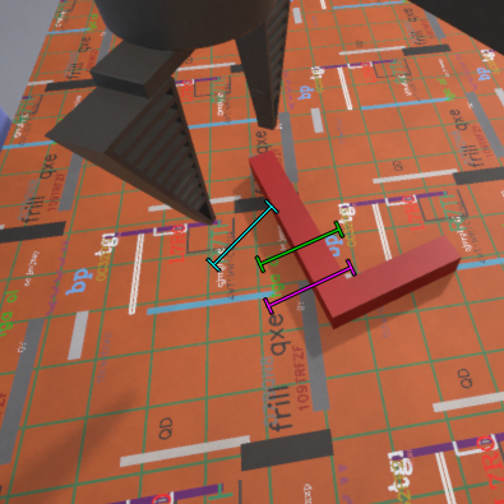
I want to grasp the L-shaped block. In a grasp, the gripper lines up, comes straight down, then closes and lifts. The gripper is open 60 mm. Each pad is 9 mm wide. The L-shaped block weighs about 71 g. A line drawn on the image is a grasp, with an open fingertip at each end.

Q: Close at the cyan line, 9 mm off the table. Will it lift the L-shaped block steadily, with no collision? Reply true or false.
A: false
